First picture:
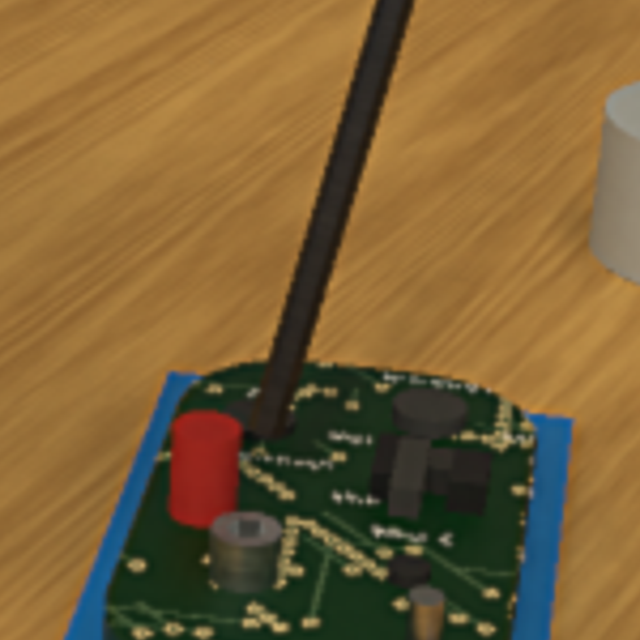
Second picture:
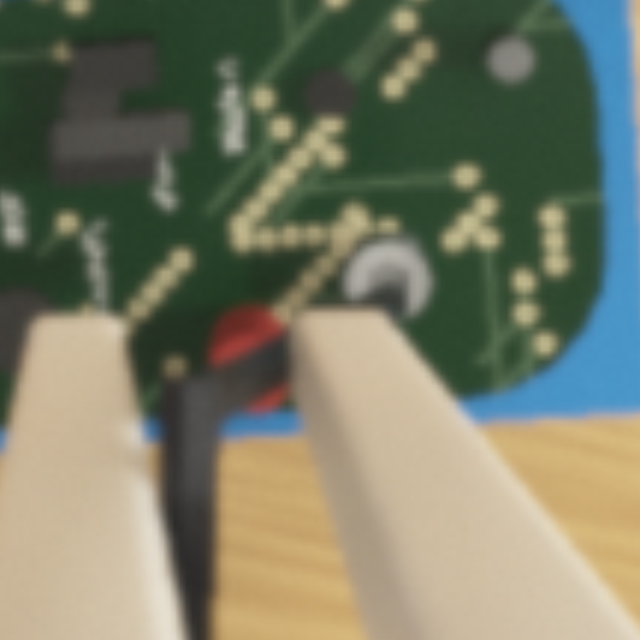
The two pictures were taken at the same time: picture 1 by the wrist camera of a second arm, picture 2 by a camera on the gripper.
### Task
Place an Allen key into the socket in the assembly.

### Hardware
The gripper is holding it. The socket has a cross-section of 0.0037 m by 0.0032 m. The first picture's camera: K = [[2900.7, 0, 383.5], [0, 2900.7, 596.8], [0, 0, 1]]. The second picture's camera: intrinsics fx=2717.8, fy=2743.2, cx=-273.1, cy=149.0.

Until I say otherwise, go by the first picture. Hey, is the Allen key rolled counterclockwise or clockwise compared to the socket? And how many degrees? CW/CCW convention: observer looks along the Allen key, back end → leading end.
Hard to tell from this view: somewhere between 34° clockwise and 0°. A closer look or another angle would help.
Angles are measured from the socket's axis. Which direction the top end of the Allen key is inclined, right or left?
It is inclined to the right.
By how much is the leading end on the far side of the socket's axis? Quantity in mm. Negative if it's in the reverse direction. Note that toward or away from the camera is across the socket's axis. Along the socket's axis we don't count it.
0
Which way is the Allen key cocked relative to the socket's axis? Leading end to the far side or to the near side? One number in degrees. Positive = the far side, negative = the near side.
-7
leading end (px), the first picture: [264, 432]
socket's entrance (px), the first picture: [246, 528]
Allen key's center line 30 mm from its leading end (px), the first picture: [362, 110]
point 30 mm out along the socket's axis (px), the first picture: [265, 219]
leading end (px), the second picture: [390, 301]
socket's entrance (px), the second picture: [387, 282]
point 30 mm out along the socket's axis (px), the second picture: [408, 392]
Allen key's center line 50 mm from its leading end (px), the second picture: [286, 357]
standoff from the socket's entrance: 10 mm
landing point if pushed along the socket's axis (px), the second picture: [384, 270]
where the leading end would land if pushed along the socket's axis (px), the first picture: [258, 528]
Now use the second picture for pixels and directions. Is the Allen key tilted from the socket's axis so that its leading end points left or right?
right
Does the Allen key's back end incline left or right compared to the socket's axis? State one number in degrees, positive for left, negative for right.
10
